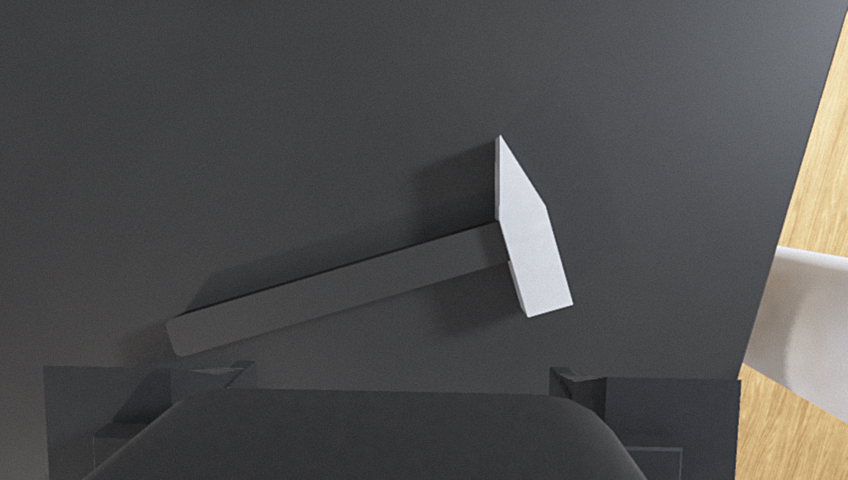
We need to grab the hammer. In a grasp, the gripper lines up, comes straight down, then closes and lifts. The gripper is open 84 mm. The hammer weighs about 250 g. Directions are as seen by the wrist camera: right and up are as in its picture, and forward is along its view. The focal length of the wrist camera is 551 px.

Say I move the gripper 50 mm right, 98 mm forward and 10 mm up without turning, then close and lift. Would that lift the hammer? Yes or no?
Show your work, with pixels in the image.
Open fingertips: [427, 302] and [608, 305]
Their height above the table: 14 mm
Way in: clear.
The fingers overlap it by 7 mm from their tips.
Width at the pads: 21 mm
Once gripped, the pads press on it head-on.
Weight: about 250 g
Center of mass: [504, 245], 34 mm horizontally from the middle of where it's gripped
The pads can hold that.
Answer: Yes

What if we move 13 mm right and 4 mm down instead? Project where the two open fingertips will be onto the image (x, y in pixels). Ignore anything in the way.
[301, 389] and [593, 395]

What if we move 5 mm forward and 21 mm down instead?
[262, 442] and [545, 448]
